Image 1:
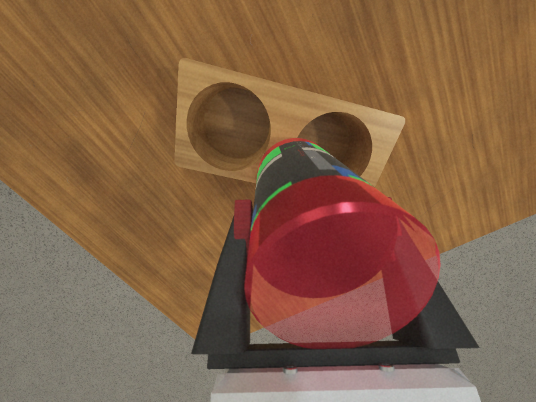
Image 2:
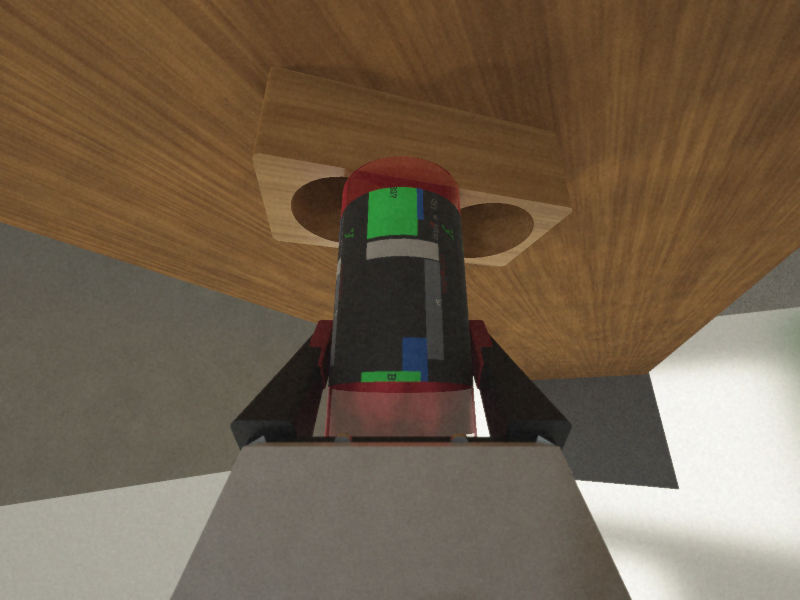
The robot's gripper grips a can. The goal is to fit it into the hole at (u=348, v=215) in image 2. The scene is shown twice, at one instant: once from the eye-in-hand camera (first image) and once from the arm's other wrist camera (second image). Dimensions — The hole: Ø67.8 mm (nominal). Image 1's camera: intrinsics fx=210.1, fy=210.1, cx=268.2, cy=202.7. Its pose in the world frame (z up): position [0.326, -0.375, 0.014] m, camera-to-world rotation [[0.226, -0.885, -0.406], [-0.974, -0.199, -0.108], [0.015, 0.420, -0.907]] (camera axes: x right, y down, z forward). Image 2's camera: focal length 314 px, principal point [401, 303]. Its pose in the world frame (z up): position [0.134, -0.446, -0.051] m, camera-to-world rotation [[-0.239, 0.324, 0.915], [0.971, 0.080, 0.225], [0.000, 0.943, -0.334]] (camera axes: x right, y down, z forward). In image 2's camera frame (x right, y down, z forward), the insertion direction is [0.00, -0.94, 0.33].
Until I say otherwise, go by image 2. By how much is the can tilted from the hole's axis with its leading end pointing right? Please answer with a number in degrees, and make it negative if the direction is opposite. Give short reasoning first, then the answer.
Leading end at [401, 197]
50 mm back along its center line: [401, 279]
If it were straight, that would be at [401, 279]
The difference has a component of 0.0 px right
At about 1.95 px/mm, that's 0.0 / 1.95 = 0.0 mm
Its rear end leans asin(0.0 / 50) = 0° that way
=> 0
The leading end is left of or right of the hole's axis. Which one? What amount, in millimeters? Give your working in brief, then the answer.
Leading end at [401, 197], hole at [348, 215]
Gap along the axis ≈ 0.2 mm
Pushed straight in, it lands at [401, 197]
Its miss has a component of 51.6 px right
Scale that way ≈ 1.7 px/mm
Offset = 51.6 / 1.7 = 30.4 mm
=> Right, 30.4 mm
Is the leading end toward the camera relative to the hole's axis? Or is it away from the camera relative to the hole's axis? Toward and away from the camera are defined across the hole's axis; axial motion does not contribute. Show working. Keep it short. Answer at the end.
Image 2: leading end at [401, 197], hole at [348, 215]
Image 1: leading end at [293, 175], hole at [332, 154]
Let g be the gap along the axis, d the offset away from image 2's camera, and s the offset to the right in image 2
s ≈ 30.3 mm
In image 2 it looks -13.1 mm out along the axis: 0.82 g + 0.56 d - 0.05 s = -13.1
In image 1 it looks 32.6 mm across the axis (down is positive): -0.88 d + 0.48 s = 32.6
Solving: g = -0.1 mm, d = -20.5 mm
=> Toward
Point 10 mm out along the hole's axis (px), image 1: [335, 157]
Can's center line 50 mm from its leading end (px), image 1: [302, 197]
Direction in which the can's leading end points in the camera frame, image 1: [-0.01, -0.42, 0.91]
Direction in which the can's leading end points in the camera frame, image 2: [0.00, -0.94, 0.33]
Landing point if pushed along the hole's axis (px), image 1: [293, 175]
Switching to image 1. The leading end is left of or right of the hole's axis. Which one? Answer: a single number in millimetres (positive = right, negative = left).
-32.0
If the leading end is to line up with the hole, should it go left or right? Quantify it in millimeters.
Right, 32.0 mm
